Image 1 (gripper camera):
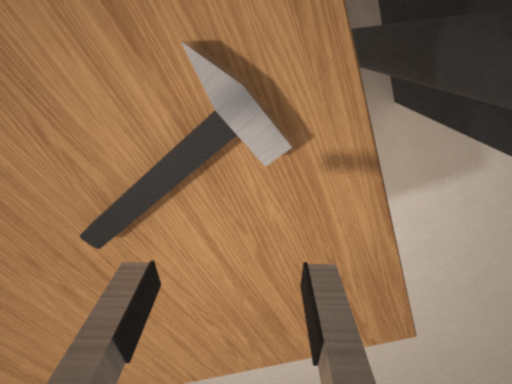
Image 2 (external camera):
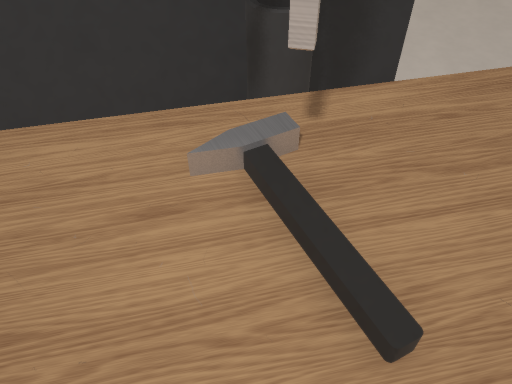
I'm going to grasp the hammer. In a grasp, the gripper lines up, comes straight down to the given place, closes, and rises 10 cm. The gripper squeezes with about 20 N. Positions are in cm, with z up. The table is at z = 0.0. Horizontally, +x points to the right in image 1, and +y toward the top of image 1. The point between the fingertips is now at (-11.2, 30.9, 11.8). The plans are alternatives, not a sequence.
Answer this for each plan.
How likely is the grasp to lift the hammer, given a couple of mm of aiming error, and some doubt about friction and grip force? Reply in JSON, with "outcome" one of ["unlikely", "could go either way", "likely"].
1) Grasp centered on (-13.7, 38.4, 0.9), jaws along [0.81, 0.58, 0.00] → {"outcome": "could go either way"}
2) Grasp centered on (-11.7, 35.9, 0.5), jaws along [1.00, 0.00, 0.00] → {"outcome": "likely"}
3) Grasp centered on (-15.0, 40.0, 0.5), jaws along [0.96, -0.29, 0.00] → {"outcome": "unlikely"}
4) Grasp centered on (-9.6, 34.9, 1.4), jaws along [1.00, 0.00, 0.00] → {"outcome": "unlikely"}
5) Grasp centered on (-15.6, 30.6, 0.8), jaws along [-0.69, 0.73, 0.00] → {"outcome": "likely"}
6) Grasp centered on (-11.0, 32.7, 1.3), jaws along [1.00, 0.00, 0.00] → {"outcome": "unlikely"}
